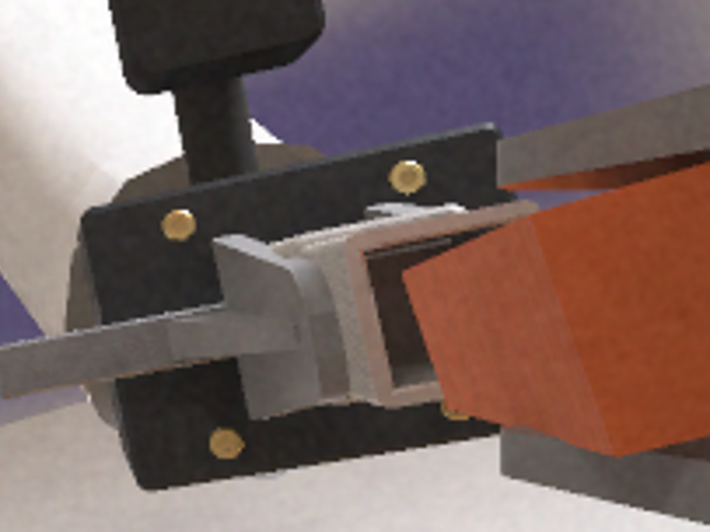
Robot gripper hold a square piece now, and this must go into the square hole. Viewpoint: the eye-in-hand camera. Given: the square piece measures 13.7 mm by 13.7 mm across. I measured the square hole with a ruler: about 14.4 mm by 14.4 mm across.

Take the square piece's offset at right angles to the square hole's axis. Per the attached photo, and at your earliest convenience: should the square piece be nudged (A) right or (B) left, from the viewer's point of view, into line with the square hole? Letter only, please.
B
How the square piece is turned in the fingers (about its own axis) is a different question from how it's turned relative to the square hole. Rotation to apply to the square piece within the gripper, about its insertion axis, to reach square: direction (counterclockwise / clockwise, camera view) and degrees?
clockwise, 16°
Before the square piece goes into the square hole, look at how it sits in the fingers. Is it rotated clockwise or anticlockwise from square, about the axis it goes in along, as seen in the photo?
It's rotated anticlockwise from square.
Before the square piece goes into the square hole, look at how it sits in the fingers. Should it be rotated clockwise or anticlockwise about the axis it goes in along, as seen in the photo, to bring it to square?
It should be rotated clockwise.
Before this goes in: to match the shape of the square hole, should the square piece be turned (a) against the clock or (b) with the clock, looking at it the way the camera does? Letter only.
b
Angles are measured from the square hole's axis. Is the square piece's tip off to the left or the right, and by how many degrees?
The right, 6°
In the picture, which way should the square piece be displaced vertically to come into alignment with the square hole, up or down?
Up
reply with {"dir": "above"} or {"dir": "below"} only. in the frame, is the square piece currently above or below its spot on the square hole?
{"dir": "below"}
